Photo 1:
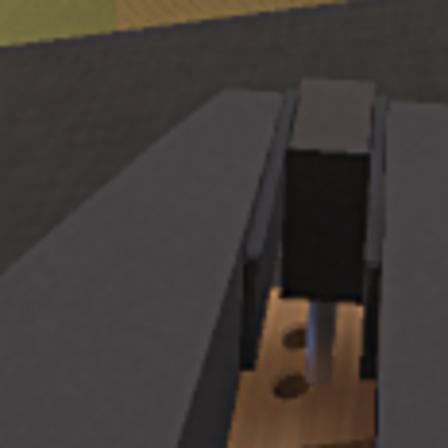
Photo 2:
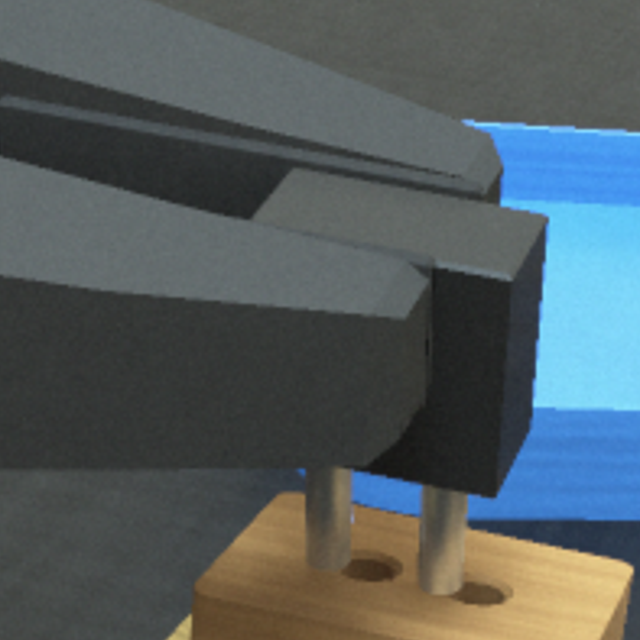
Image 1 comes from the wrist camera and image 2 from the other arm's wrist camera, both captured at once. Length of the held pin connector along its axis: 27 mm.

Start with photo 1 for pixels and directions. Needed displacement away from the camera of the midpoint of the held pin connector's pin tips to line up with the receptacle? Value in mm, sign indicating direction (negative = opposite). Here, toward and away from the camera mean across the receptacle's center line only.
2.5
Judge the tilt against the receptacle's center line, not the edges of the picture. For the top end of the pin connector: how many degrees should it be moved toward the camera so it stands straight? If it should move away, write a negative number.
-2°
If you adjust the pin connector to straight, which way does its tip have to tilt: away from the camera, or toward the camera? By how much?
Toward the camera, 2 degrees
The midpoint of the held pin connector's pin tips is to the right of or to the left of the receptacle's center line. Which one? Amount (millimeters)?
Right, 3.1 mm
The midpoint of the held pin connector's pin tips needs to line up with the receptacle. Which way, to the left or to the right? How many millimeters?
Left, 3.1 mm
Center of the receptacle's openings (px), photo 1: (295, 358)
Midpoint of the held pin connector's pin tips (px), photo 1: (322, 351)
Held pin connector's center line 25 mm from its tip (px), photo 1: (333, 127)
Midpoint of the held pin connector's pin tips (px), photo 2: (383, 569)
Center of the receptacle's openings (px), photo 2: (421, 577)
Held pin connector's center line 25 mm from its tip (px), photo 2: (396, 245)
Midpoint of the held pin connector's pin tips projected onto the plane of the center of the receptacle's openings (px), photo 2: (381, 591)
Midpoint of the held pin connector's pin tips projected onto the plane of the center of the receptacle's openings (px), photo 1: (324, 366)
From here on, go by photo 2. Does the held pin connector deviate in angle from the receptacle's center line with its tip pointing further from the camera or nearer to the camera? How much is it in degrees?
Further, 11°
